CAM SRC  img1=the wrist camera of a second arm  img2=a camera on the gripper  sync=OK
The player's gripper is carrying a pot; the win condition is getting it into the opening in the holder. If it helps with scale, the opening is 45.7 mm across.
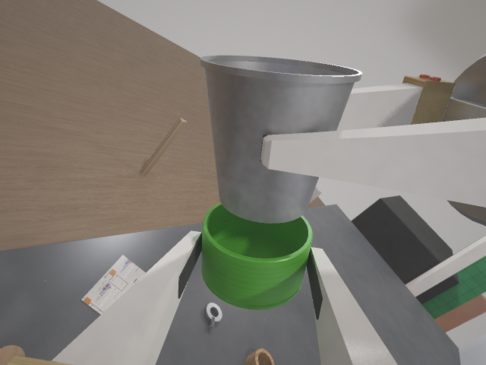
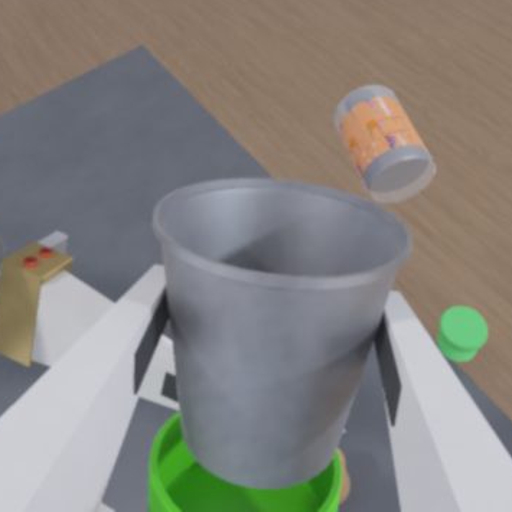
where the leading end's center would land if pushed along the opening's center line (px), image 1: (260, 220)
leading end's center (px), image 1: (263, 198)
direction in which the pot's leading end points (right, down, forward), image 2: [-0.09, 0.96, 0.28]
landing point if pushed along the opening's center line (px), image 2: (256, 463)
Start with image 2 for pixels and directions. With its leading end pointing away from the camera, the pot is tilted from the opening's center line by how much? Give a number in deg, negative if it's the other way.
0
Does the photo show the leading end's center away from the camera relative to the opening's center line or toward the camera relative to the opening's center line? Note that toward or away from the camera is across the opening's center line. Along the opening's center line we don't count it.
toward
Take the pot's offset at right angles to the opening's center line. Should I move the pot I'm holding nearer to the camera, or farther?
I should move it farther.
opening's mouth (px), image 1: (257, 224)
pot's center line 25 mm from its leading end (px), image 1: (270, 144)
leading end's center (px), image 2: (260, 424)
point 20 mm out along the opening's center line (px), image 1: (262, 184)
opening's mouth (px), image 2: (246, 456)
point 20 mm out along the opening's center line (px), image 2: (252, 391)
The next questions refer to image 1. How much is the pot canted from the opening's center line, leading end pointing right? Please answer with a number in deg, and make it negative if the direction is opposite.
0
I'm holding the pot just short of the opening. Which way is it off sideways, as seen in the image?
Right.
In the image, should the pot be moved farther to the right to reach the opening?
No
